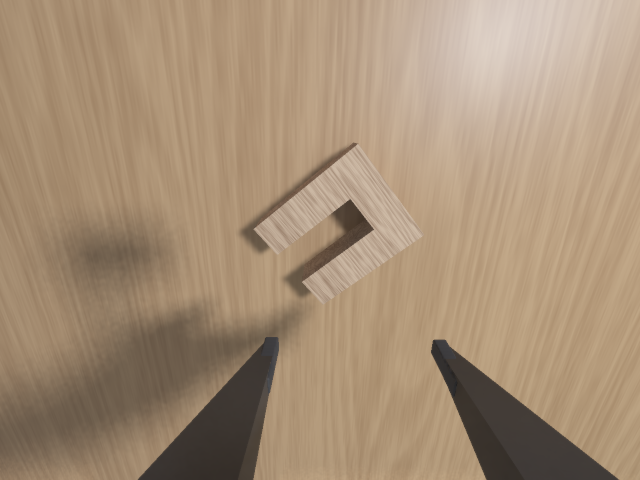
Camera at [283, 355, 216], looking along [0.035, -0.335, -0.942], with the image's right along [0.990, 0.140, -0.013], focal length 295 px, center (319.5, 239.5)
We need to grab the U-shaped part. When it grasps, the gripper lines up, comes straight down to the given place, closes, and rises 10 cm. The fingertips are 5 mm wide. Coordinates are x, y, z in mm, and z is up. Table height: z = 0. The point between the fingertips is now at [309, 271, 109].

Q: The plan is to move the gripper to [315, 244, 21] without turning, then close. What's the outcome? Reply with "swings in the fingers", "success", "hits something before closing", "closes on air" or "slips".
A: slips

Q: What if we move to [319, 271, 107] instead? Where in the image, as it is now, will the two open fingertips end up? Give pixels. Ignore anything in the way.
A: [303, 343] and [453, 345]

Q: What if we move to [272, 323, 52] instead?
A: [237, 192] and [357, 193]
